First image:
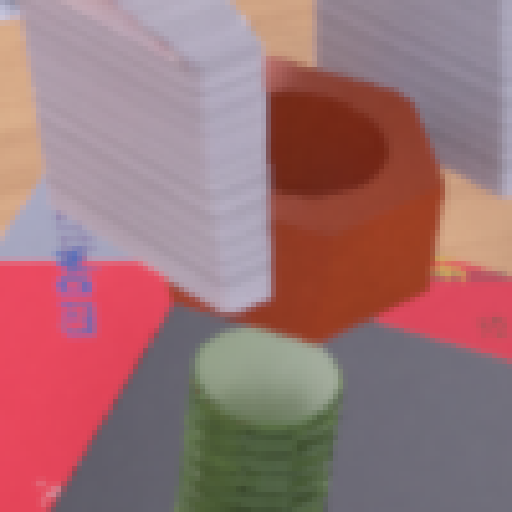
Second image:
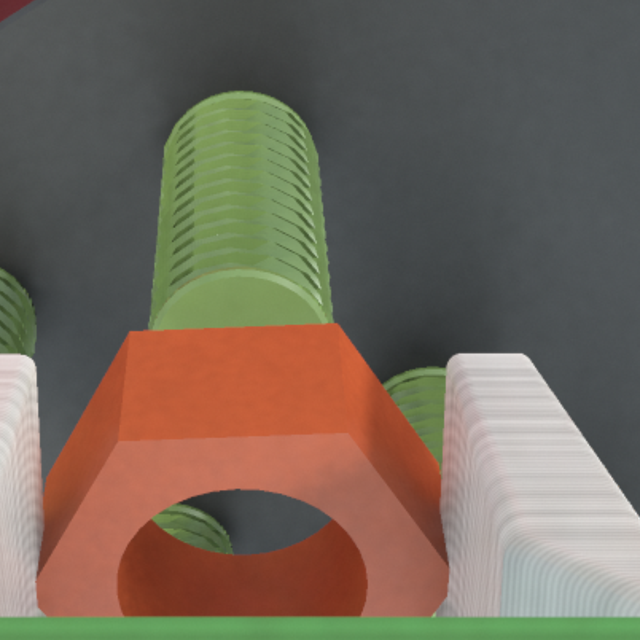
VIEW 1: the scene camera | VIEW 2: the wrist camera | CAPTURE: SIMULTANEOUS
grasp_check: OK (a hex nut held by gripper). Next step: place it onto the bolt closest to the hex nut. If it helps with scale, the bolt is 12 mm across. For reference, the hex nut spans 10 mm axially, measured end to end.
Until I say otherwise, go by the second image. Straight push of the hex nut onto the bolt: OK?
Yes. It's lined up and straight, so slide it straight on.

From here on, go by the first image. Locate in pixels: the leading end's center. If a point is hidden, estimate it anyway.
[284, 252]

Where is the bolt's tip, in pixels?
[267, 372]

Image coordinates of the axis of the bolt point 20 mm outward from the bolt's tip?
[295, 163]

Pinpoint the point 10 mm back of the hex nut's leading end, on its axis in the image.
[299, 144]

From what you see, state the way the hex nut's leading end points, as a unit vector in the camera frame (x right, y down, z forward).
[-0.04, 0.83, 0.56]

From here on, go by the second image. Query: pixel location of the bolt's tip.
[241, 350]

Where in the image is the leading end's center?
[241, 467]

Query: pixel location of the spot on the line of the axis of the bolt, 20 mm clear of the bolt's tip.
[241, 560]

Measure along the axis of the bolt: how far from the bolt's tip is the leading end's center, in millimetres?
11.8 mm

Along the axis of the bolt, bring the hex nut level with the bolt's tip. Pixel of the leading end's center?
[241, 352]

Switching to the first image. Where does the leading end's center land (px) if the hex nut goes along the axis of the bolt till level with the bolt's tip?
[268, 373]
